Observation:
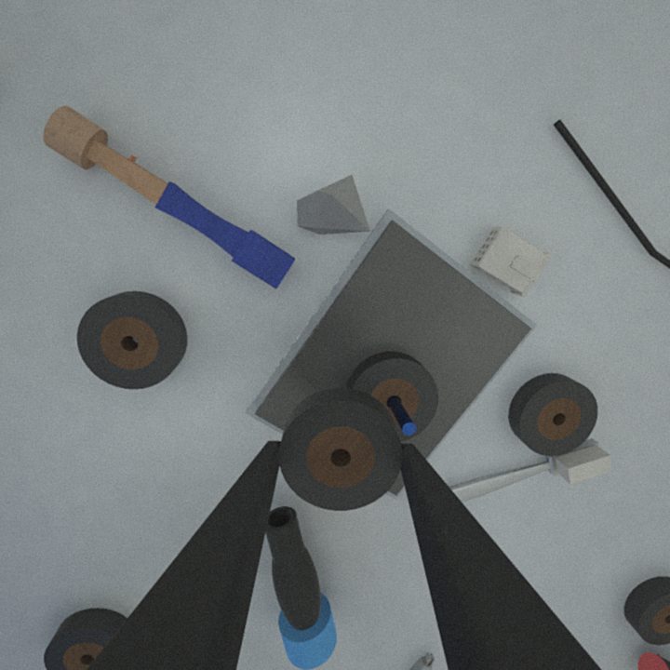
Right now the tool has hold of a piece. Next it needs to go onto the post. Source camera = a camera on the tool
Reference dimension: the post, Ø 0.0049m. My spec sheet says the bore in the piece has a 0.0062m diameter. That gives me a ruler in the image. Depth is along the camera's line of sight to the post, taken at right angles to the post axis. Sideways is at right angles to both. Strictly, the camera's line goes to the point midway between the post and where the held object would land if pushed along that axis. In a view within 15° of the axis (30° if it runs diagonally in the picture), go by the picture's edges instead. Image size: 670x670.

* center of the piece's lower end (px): (340, 439)
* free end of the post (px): (409, 428)
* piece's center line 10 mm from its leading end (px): (340, 456)
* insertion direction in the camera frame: [-0.10, -0.25, 0.96]
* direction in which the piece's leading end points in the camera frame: [-0.01, -0.24, 0.97]
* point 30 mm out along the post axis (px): (439, 481)

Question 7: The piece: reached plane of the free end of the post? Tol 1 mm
no
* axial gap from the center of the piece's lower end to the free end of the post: 7 mm
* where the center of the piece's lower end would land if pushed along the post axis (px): (338, 429)
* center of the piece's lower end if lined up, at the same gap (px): (414, 438)

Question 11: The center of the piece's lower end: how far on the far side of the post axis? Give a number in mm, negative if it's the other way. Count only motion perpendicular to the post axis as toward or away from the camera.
-10

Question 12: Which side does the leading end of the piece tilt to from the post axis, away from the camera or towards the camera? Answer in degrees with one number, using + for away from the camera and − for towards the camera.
2

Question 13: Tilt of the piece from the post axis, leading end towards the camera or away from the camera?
away
